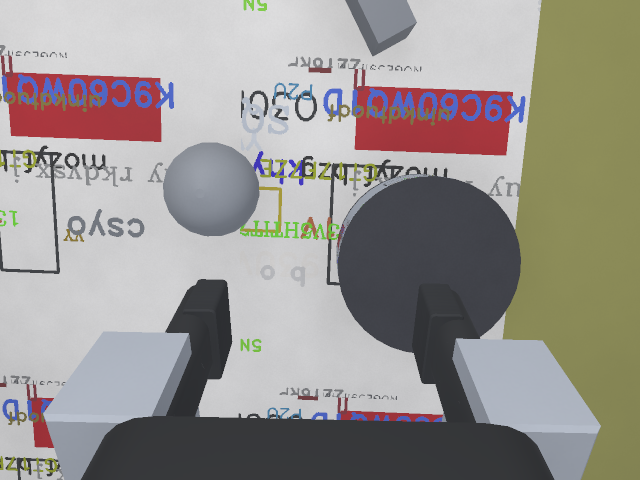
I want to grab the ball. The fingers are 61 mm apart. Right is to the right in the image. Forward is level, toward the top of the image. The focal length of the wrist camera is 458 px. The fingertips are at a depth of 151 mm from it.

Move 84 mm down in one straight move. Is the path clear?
No.

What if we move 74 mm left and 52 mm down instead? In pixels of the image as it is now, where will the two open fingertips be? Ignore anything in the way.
(87, 272) and (224, 275)

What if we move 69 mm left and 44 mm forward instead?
(7, 179) and (200, 182)

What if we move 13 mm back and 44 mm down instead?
(252, 308) and (394, 311)

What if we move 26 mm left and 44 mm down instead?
(190, 278) and (334, 281)

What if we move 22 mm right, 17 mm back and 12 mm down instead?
(299, 347) and (468, 350)

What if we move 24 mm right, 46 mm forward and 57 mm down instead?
(308, 168) and (448, 170)

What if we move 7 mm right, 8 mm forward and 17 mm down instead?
(257, 277) and (425, 280)
